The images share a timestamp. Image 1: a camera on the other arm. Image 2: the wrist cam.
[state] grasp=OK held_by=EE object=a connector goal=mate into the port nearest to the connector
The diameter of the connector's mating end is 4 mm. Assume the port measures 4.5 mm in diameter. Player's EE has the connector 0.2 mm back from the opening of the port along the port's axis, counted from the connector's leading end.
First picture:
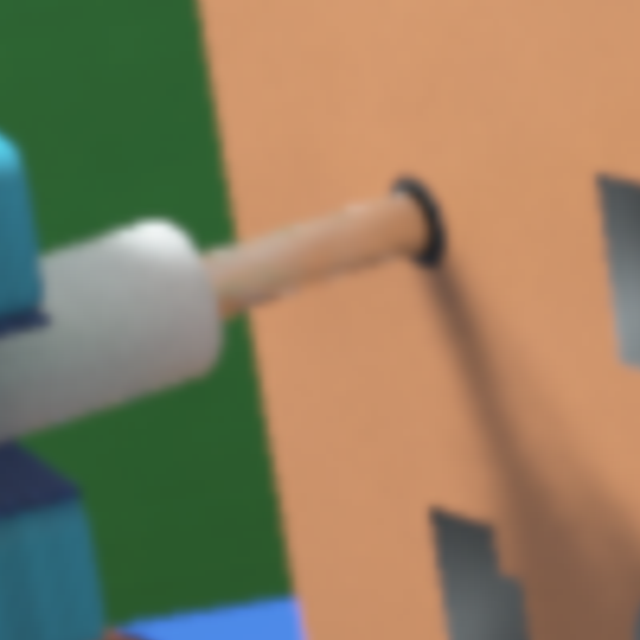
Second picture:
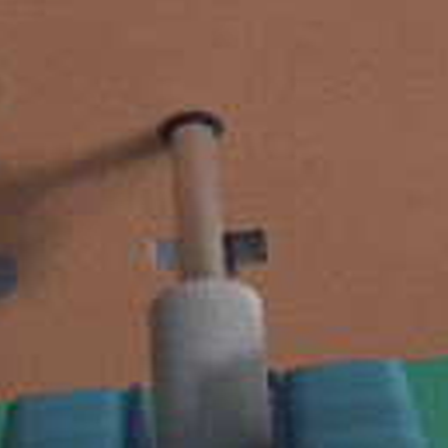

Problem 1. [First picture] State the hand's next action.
It's lined up and straight, so push it straight in.
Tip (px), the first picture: (414, 221)
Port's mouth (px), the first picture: (417, 222)
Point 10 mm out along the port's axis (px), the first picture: (286, 265)
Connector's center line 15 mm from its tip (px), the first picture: (216, 285)
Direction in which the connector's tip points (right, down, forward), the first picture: [0.75, -0.32, 0.58]
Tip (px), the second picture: (191, 130)
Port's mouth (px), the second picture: (190, 129)
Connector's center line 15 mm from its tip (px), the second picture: (202, 275)
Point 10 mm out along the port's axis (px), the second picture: (197, 223)
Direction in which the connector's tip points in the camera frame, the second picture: [-0.09, -0.74, 0.67]
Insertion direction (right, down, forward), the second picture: [-0.09, -0.74, 0.67]
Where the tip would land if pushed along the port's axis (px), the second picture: (191, 128)
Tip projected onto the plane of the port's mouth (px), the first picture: (416, 220)

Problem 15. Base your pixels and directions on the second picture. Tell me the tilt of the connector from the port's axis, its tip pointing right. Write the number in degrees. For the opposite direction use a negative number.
0
